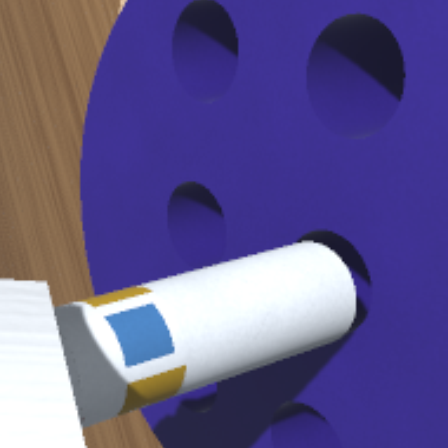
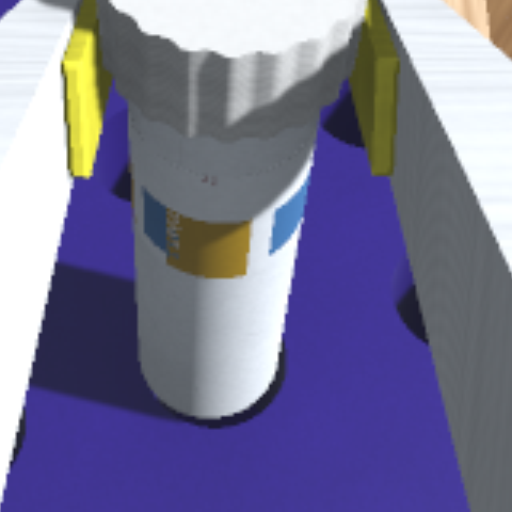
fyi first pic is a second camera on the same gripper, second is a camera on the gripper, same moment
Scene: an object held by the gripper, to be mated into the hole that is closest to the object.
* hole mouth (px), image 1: (327, 282)
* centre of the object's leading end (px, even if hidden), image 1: (316, 291)
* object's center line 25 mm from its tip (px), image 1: (206, 325)
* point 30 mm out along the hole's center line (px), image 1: (190, 328)
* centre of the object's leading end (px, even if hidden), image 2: (208, 354)
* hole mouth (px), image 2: (215, 359)
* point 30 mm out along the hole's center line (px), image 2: (211, 241)
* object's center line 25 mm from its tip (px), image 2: (214, 258)
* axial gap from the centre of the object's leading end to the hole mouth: 2.4 mm
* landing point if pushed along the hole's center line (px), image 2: (208, 362)
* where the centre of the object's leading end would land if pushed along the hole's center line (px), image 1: (326, 288)
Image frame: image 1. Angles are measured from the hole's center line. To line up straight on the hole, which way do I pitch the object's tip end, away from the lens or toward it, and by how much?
Toward the lens, 2°
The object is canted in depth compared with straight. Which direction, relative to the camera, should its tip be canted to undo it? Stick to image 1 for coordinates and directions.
Toward the camera
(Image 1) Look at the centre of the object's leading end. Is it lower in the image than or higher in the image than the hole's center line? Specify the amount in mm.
lower, 0.9 mm
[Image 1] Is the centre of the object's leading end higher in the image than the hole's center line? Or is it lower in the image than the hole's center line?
lower
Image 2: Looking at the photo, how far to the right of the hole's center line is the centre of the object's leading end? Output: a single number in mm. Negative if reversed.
-0.9
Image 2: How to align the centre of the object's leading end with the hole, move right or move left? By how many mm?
right, 0.9 mm
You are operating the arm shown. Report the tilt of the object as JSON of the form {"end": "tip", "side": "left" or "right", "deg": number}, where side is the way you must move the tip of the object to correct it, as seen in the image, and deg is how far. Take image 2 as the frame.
{"end": "tip", "side": "right", "deg": 3}
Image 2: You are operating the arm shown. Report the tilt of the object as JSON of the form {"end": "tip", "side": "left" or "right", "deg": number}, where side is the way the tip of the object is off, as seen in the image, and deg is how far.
{"end": "tip", "side": "left", "deg": 3}
